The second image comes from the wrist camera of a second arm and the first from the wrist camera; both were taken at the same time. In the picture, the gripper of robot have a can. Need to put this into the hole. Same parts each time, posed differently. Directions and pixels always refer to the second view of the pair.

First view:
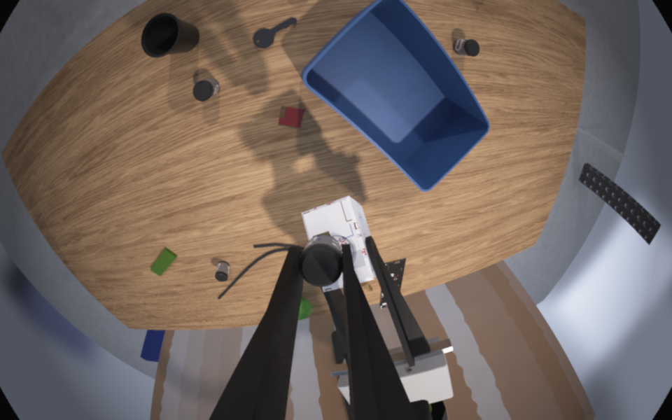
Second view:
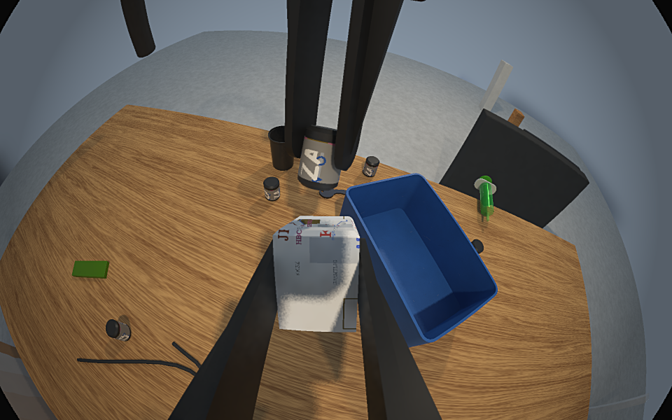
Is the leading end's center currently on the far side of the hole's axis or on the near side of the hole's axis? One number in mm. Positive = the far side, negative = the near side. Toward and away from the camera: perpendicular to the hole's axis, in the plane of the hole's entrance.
2.5
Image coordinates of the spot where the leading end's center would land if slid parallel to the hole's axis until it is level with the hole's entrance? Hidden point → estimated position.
x=316, y=222
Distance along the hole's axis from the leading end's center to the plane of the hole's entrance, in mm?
19.0 mm

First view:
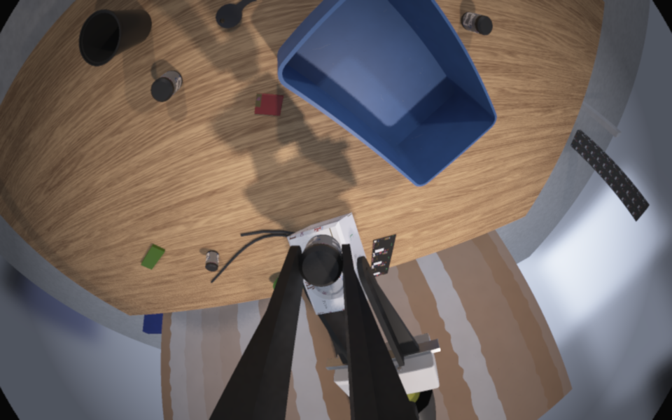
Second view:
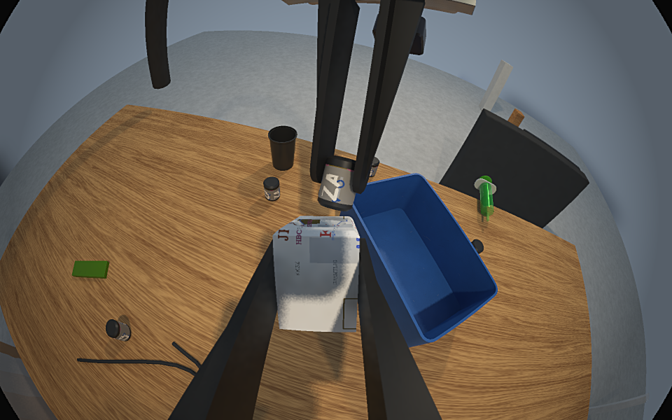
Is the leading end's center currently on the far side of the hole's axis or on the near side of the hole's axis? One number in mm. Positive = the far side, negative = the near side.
19.5
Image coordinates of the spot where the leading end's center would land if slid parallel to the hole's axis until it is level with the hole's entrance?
x=333, y=218
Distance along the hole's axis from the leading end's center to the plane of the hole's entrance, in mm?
6.5 mm
